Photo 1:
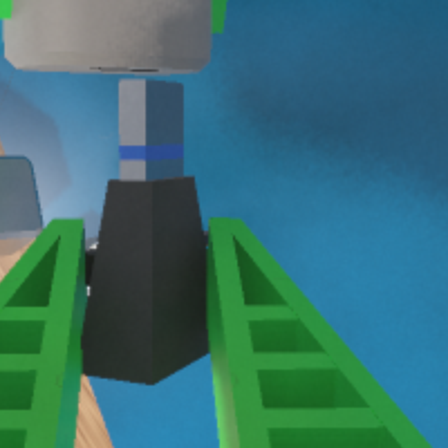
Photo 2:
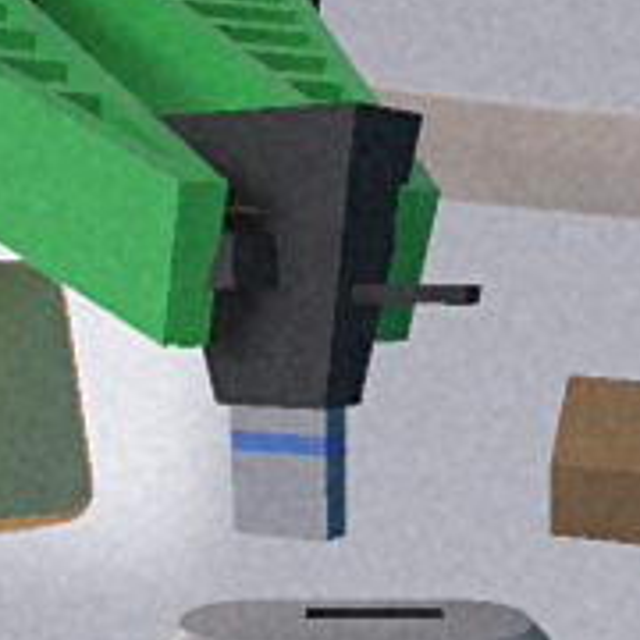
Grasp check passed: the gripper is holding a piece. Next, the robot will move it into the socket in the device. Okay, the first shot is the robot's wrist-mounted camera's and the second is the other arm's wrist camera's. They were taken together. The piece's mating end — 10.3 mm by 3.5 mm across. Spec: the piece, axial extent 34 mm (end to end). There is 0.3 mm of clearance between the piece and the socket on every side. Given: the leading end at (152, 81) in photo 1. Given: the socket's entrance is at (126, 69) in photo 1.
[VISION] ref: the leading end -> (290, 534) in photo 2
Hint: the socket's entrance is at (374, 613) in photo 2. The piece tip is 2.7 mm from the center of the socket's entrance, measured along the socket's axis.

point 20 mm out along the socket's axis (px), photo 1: (127, 210)
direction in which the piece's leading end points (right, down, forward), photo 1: [0.00, -0.98, -0.21]
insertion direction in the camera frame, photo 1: [0.00, -0.98, -0.21]
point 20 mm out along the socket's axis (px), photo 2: (375, 344)
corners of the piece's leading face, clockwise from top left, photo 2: (236, 532), (257, 527), (344, 536), (324, 542)
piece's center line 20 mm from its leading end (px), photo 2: (285, 301)
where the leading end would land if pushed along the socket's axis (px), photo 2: (290, 563)
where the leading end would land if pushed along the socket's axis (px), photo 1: (152, 58)
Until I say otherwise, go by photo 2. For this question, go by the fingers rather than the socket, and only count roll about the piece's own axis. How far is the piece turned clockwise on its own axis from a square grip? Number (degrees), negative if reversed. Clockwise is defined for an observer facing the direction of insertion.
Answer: -28
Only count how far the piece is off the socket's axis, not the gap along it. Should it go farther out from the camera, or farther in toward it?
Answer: Farther in toward the camera, 20 mm.
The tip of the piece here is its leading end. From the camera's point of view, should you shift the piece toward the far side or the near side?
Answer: The near side
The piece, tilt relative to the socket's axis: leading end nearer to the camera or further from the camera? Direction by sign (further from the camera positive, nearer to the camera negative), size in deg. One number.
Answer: 0
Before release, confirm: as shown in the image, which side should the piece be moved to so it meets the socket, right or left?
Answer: Right
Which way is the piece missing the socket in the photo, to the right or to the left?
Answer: It's missing it to the left.
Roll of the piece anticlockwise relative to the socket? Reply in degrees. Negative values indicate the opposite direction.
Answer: -32
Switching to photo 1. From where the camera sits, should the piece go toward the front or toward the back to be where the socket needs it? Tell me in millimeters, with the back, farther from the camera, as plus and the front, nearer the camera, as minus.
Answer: +21 mm
